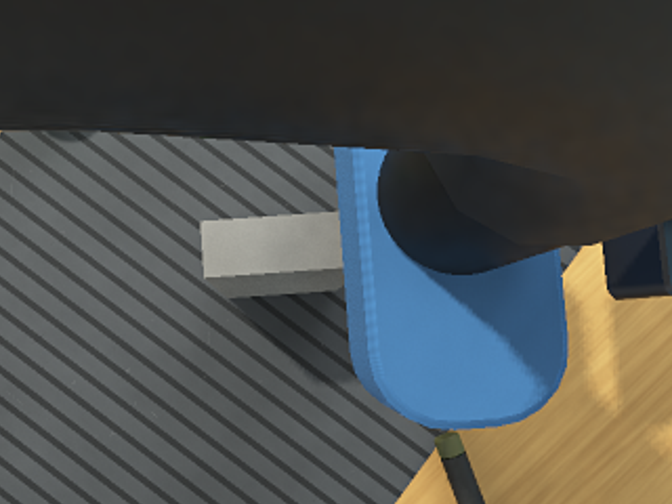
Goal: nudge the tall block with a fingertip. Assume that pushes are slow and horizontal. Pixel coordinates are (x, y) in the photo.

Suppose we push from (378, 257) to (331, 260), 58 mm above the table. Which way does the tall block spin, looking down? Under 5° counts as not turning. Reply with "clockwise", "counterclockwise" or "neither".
neither
